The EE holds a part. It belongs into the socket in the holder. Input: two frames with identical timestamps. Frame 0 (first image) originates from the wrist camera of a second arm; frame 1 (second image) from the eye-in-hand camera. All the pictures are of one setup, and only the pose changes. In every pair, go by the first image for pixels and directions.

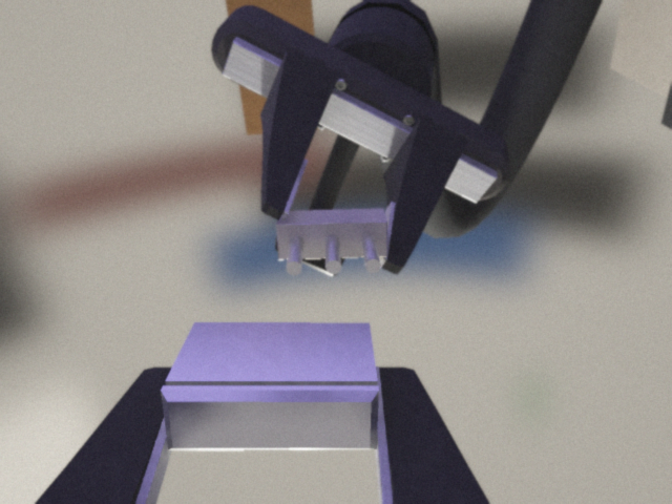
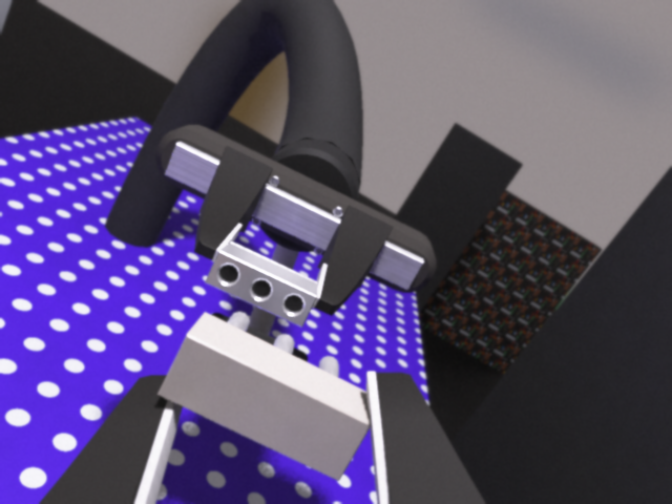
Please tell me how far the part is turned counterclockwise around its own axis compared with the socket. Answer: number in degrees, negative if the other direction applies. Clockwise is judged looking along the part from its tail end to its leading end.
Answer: -2
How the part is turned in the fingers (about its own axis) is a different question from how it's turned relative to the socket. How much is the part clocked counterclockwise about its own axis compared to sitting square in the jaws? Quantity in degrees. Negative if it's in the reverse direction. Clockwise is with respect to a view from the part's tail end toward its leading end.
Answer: -28
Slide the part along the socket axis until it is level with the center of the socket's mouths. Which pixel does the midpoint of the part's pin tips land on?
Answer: (334, 360)

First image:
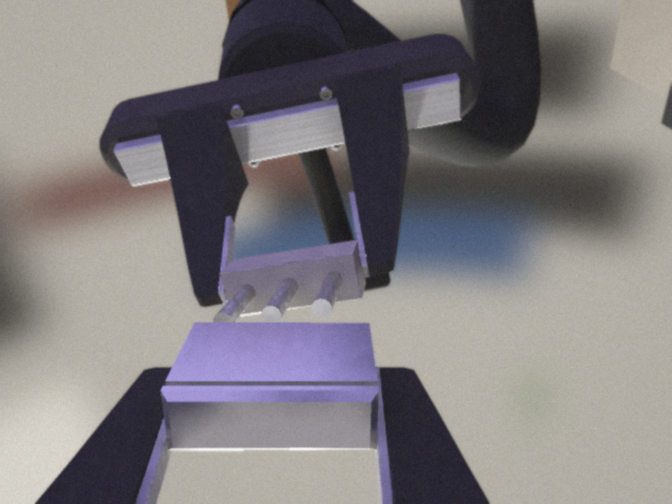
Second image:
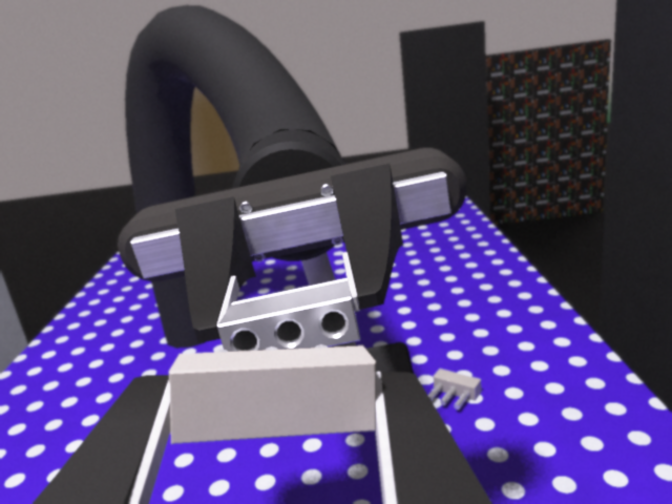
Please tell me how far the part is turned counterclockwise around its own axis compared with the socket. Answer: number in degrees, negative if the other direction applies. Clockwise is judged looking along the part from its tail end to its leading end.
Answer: -12
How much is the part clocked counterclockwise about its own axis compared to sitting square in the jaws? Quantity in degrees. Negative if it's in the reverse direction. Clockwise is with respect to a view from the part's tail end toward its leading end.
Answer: 0
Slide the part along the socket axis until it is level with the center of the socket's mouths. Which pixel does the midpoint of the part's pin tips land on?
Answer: (265, 342)

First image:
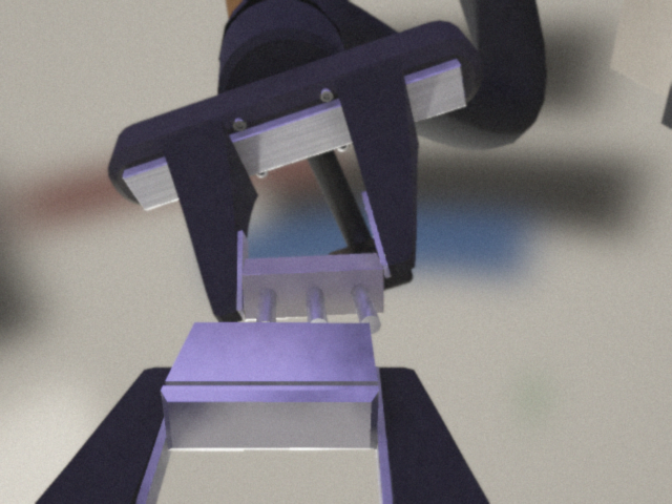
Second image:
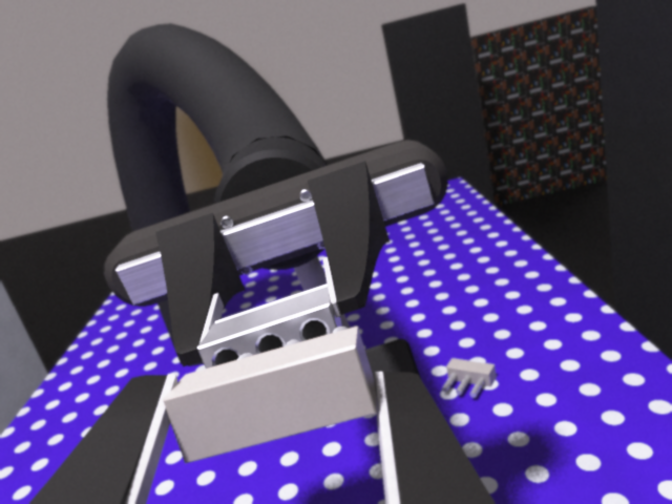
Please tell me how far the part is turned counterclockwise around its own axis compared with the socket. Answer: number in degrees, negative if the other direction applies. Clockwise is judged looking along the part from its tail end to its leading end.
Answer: -1
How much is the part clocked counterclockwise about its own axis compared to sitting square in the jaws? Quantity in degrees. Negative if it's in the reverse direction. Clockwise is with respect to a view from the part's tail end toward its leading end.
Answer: 17
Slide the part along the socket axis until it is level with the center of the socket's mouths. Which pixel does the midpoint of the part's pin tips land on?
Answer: (317, 349)

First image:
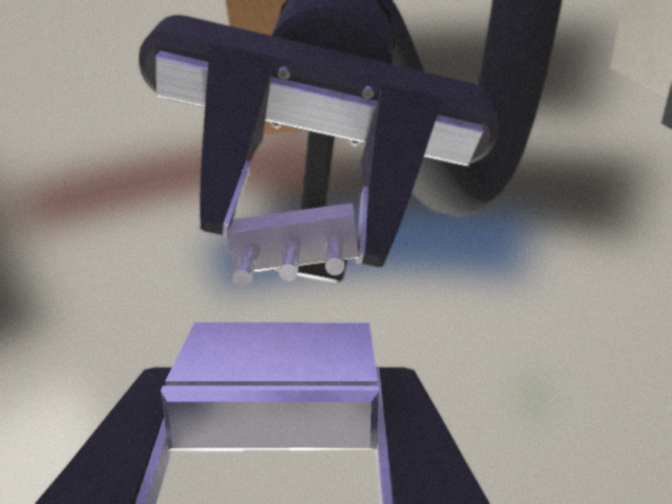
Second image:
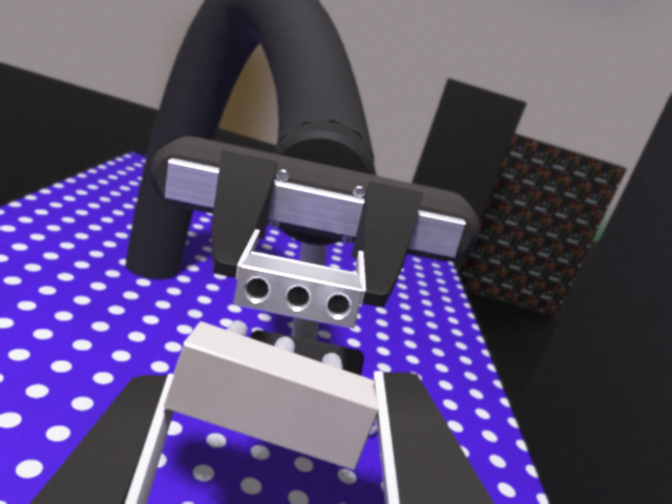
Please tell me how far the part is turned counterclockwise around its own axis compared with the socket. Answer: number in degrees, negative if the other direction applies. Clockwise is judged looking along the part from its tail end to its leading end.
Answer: -8
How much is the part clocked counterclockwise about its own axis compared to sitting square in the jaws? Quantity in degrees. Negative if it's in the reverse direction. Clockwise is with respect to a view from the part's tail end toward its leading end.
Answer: -20
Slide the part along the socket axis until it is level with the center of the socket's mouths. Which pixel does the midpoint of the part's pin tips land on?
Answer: (278, 323)

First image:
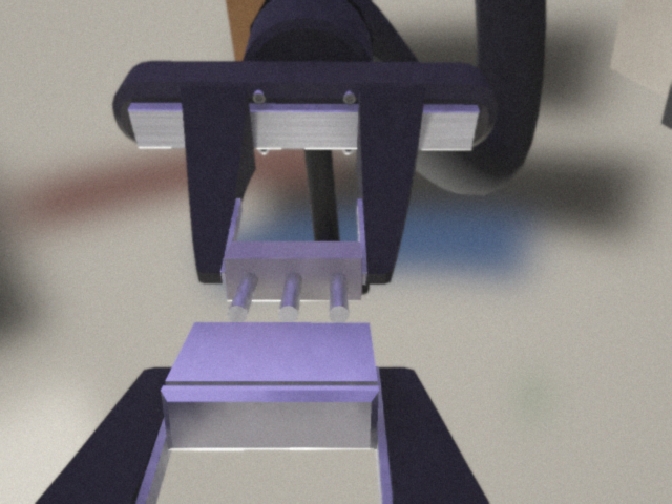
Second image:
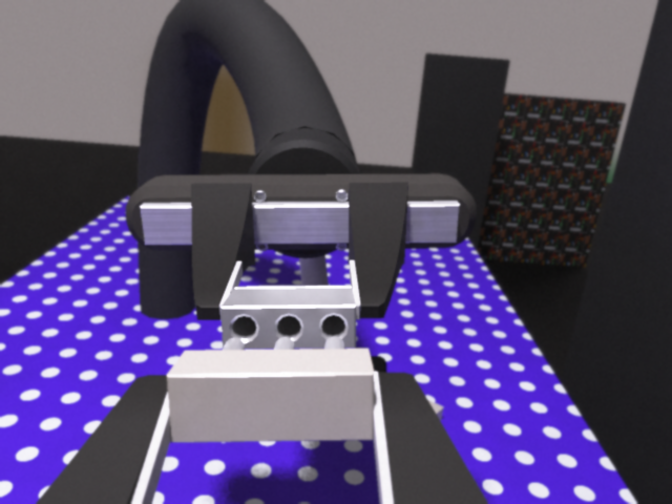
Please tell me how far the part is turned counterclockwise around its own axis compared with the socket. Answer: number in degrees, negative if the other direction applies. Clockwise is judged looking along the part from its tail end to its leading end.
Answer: 0
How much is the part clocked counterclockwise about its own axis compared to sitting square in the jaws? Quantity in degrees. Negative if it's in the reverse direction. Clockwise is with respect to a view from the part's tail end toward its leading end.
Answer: 0
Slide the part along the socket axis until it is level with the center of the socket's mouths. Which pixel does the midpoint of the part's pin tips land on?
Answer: (283, 347)

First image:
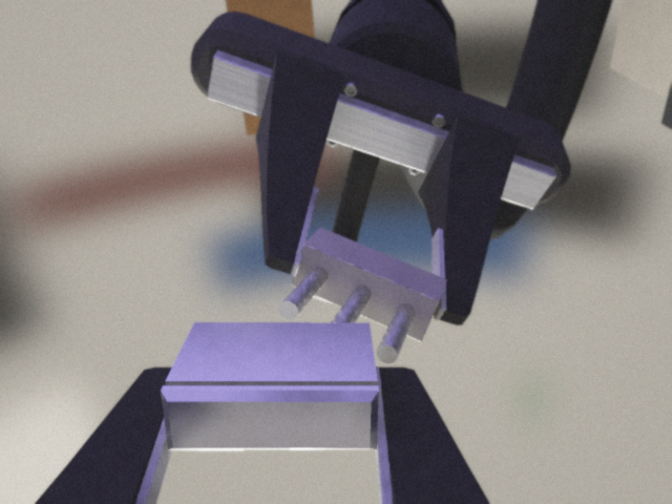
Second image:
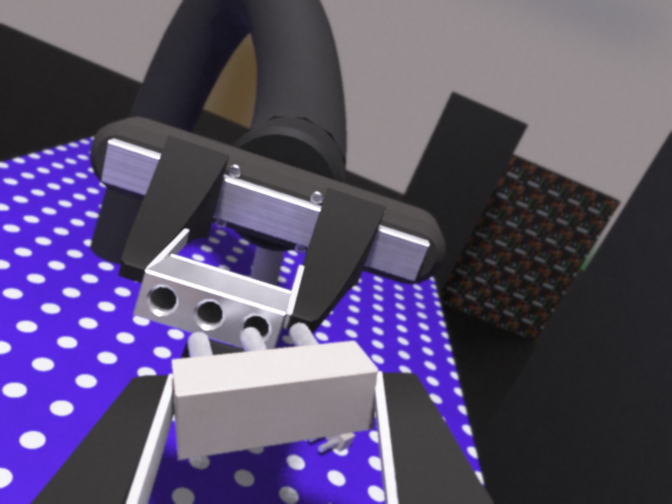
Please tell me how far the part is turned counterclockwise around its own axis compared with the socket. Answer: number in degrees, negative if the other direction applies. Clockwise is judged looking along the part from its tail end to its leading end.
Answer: 17
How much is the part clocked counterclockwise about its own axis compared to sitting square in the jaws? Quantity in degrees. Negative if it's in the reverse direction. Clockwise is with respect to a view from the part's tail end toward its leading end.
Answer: -3
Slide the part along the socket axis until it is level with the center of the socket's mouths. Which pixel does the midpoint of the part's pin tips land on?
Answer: (337, 346)
